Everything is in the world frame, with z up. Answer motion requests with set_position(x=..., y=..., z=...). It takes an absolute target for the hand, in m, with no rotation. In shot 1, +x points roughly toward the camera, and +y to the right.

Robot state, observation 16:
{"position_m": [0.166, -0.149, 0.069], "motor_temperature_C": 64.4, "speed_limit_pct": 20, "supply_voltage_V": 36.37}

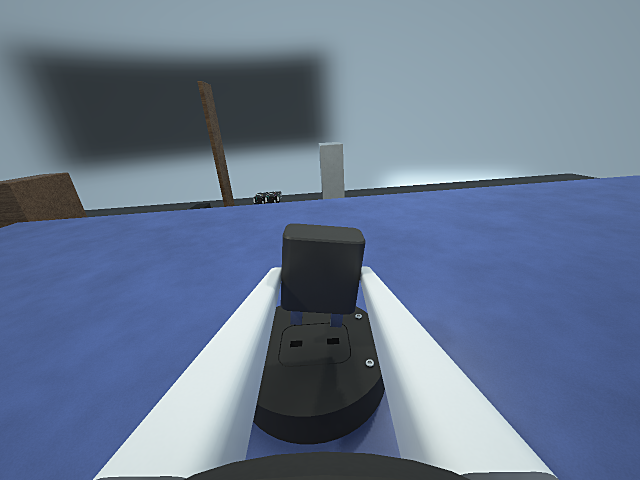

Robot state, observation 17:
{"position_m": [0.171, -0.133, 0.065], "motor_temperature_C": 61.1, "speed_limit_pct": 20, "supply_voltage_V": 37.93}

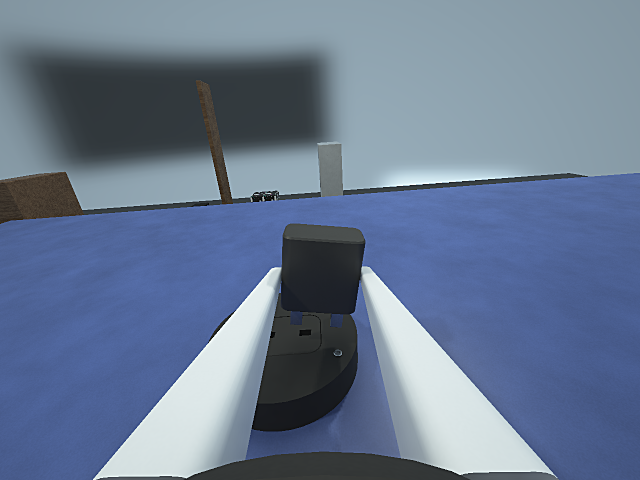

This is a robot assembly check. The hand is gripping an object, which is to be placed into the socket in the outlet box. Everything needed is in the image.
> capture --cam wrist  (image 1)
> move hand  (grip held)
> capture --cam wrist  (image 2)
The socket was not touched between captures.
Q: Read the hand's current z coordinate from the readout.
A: 0.065

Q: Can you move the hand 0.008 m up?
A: set_position(x=0.171, y=-0.133, z=0.073)
